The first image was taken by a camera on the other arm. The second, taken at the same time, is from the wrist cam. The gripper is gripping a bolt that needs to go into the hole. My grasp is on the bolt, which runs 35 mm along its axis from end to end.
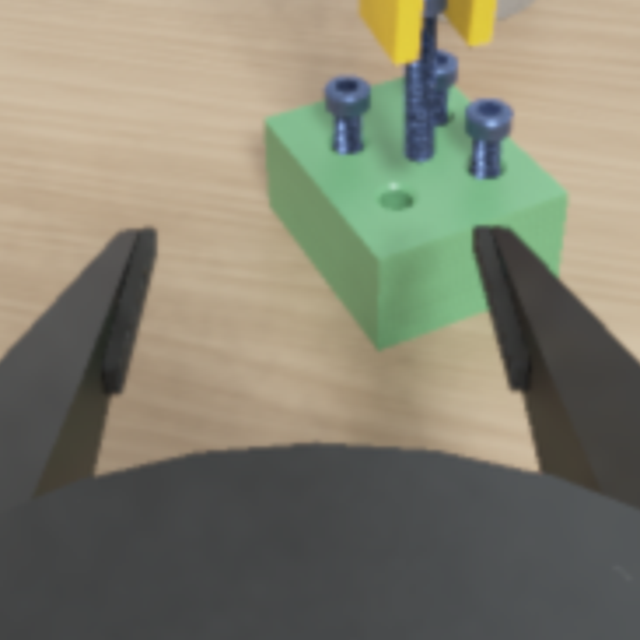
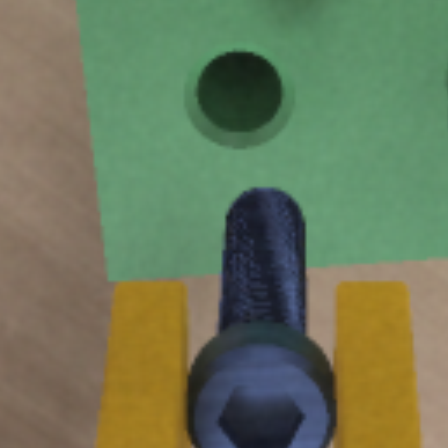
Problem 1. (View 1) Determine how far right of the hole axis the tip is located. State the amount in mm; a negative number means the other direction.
4
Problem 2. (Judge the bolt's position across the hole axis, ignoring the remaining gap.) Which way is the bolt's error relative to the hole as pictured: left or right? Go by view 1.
Right
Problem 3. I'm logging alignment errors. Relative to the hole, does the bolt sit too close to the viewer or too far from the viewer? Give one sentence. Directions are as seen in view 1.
It sits too close to the viewer.
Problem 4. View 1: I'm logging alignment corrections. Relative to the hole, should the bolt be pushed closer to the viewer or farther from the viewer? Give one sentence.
It should be pushed farther from the viewer.
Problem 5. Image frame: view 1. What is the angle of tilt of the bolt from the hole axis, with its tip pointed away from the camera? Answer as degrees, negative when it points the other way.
-2
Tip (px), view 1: (419, 154)
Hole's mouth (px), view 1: (396, 196)
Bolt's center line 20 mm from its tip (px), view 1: (420, 59)
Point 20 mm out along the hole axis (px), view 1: (397, 110)
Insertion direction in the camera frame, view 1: [0.03, 0.78, 0.63]
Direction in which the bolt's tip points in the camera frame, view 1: [0.04, 0.80, 0.60]
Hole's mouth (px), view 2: (239, 96)
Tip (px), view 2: (265, 223)
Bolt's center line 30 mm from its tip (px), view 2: (261, 386)
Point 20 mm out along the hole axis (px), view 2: (234, 188)
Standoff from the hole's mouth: 13 mm
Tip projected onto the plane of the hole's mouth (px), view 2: (266, 161)
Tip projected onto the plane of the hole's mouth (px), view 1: (417, 209)
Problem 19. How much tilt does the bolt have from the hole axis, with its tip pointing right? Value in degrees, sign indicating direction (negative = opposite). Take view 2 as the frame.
0
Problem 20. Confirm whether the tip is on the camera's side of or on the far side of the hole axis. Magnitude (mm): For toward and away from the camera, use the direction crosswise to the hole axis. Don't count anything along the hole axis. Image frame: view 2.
Far side, 5 mm
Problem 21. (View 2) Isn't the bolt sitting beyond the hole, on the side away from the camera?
Yes
